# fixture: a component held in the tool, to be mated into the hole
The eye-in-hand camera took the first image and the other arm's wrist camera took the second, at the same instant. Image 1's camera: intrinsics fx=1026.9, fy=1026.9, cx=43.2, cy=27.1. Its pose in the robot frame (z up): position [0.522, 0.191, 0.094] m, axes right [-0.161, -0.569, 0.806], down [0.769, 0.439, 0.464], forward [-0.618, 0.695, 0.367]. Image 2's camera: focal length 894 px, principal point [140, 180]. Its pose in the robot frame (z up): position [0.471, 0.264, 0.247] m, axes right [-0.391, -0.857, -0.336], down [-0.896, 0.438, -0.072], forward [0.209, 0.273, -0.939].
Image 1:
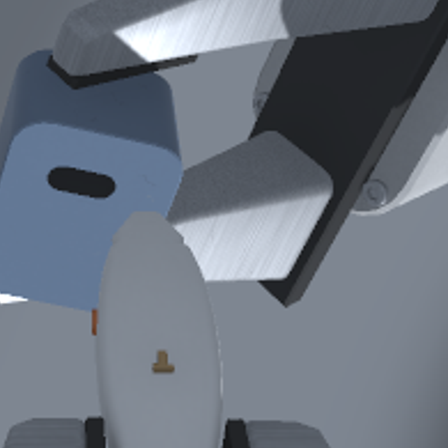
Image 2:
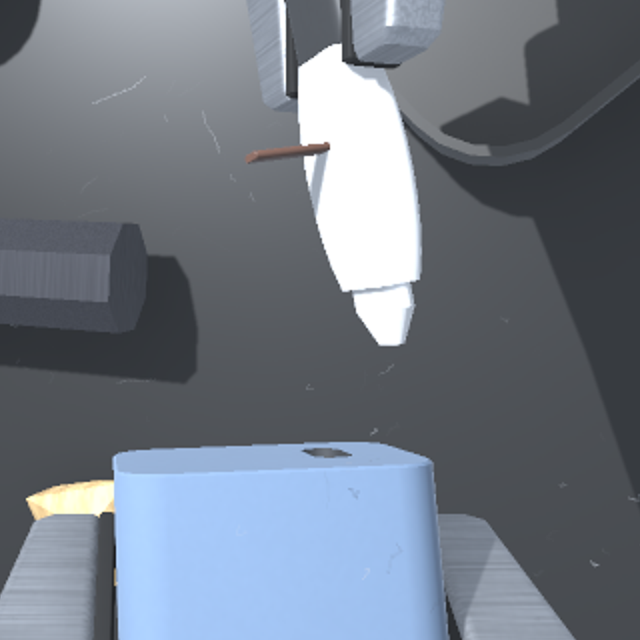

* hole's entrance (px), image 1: [81, 182]
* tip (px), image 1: [145, 215]
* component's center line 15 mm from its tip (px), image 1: [155, 330]
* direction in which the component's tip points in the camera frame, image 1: [0.02, -0.63, 0.77]
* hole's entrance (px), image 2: [325, 452]
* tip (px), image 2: [391, 344]
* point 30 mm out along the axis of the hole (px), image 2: [305, 163]
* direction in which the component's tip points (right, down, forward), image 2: [0.16, 0.98, -0.14]
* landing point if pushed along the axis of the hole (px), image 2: [401, 456]
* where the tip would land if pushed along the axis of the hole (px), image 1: [141, 156]
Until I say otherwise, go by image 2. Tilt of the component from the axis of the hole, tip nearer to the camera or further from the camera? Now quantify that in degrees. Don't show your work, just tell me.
5° further
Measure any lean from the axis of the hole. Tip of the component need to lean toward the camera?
Yes
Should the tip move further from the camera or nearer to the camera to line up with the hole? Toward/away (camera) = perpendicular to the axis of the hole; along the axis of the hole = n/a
further
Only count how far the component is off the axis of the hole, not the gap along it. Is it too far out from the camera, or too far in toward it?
Too far in toward the camera, 4.1 mm.
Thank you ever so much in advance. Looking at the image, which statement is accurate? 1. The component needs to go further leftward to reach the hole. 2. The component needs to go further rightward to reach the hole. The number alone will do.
1
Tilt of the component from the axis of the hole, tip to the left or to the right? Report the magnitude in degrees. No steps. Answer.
7° right
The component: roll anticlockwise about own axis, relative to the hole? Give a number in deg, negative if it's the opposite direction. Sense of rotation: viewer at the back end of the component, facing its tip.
13
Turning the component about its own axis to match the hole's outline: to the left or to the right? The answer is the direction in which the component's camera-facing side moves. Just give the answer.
left
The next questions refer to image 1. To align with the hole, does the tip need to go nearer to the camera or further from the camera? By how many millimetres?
3.8 mm further
